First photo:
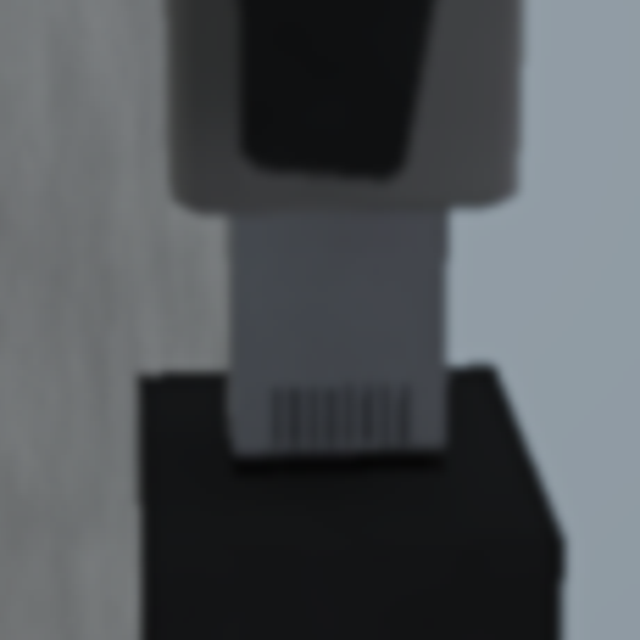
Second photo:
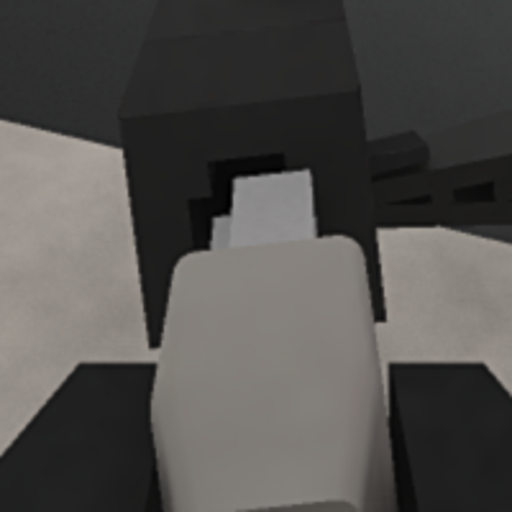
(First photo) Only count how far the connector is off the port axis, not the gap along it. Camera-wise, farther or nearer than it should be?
Nearer
